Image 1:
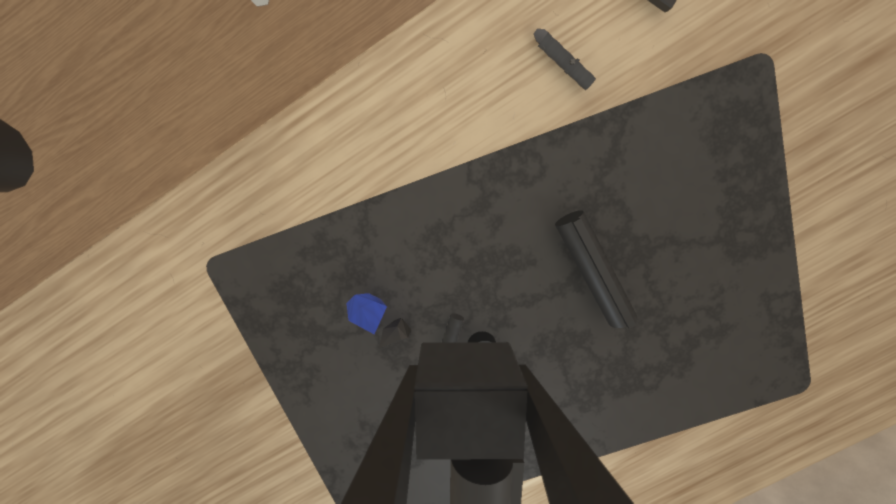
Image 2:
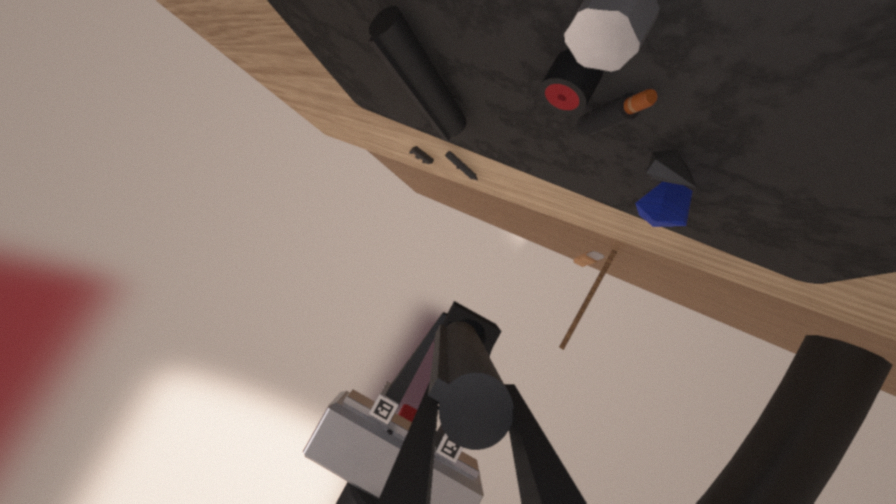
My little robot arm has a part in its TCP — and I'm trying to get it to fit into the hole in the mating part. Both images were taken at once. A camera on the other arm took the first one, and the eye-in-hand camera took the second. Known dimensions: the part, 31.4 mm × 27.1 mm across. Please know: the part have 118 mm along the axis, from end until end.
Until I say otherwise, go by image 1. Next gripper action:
Shift the part 6.4 mm left and 2.3 mm farther from the camera. Then guide it straight in.
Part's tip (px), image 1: (481, 455)
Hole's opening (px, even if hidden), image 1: (467, 427)
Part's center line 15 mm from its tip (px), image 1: (480, 483)
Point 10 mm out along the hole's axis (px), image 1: (467, 447)
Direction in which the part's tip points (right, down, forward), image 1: [0.01, -0.97, -0.23]
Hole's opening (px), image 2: (467, 337)
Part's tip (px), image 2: (459, 340)
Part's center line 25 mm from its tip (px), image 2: (461, 348)
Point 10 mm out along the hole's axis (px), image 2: (468, 340)
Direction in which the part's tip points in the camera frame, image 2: [-0.01, 0.06, 1.00]
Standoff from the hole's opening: 11.7 mm
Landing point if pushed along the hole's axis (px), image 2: (459, 336)
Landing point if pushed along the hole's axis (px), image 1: (482, 432)
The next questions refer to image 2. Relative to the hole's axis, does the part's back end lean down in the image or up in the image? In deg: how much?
1 deg up
